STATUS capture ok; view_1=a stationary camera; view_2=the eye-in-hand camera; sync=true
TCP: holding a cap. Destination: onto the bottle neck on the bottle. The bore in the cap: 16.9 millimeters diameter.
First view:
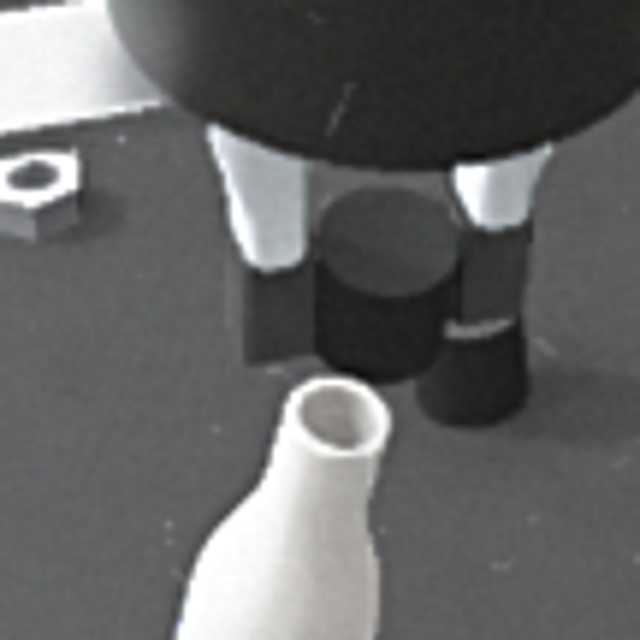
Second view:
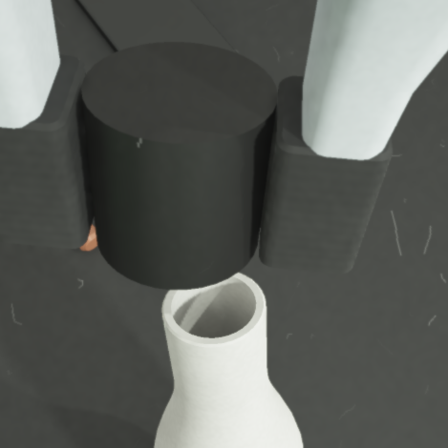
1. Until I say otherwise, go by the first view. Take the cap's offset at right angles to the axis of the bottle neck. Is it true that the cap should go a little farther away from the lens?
No

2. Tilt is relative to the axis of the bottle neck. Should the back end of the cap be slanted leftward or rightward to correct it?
It should be slanted rightward.

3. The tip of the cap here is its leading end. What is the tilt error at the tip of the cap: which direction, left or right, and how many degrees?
Right, 6°

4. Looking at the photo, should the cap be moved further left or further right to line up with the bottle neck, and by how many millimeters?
Further left, 1.8 mm

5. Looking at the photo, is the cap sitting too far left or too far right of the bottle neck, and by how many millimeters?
Too far right, 1.8 mm

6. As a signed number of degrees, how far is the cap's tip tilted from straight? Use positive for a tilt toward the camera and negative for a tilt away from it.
-4°
